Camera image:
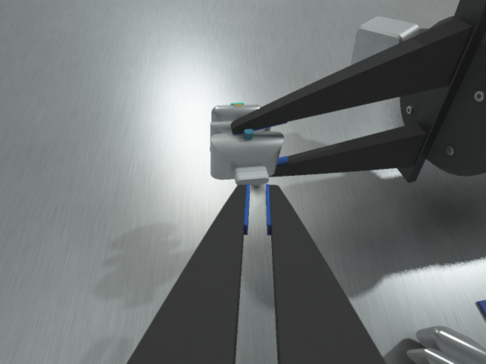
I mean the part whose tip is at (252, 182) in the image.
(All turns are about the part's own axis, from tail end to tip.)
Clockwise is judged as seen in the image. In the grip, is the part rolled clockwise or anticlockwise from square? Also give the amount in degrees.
Clockwise, 13.8°

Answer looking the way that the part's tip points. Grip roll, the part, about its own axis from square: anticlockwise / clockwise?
Anticlockwise

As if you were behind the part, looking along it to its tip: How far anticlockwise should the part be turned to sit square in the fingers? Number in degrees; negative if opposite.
-13.8
